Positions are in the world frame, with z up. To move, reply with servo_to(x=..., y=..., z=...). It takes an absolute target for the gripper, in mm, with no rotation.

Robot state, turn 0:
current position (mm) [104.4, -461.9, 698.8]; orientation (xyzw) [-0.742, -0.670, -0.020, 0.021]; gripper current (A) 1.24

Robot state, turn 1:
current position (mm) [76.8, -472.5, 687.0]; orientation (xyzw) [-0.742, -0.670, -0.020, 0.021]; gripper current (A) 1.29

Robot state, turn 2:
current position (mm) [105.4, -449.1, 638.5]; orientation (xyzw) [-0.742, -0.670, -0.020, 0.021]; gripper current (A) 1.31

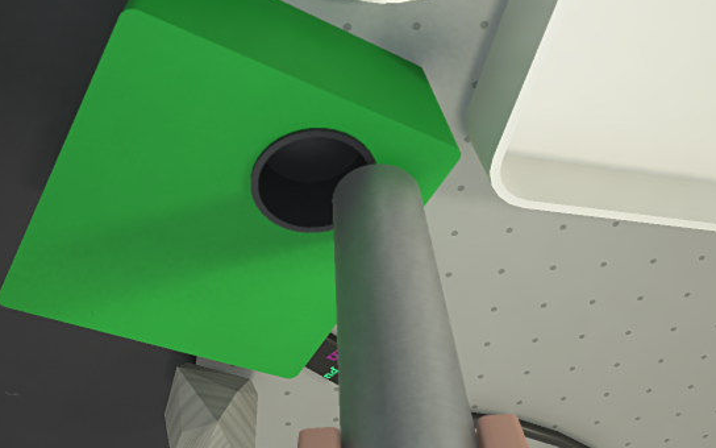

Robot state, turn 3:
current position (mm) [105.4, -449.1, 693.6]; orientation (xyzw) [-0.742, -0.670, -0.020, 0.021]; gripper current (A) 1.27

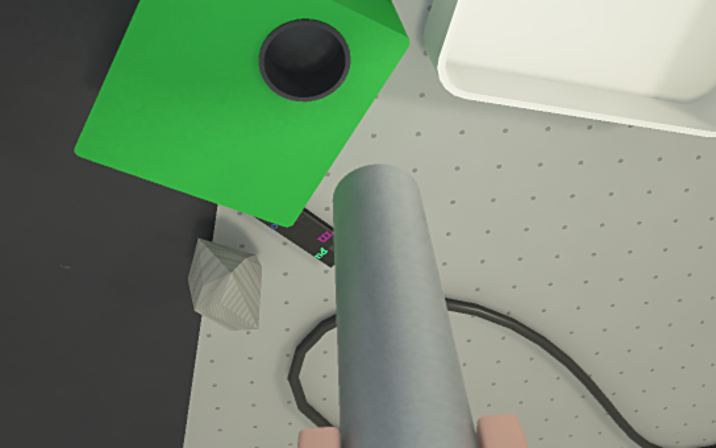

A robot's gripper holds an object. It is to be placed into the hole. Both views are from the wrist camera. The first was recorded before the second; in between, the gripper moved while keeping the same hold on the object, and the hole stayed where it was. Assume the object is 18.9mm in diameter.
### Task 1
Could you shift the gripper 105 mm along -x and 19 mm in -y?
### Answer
servo_to(x=0.4, y=-468.1, z=693.6)
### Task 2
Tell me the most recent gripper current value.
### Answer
1.27 A
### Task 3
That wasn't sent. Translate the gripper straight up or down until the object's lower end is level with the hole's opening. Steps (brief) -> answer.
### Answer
Now at [105.4, -449.1, 693.6]
Move by [0.0, 0.0, -55.8]
x: 105.4 + 0.0 = 105.4
y: -449.1 + 0.0 = -449.1
z: 693.6 - 55.8 = 637.8
=> servo_to(x=105.4, y=-449.1, z=637.8)
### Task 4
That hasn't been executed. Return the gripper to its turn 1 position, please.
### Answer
servo_to(x=76.8, y=-472.5, z=687.0)
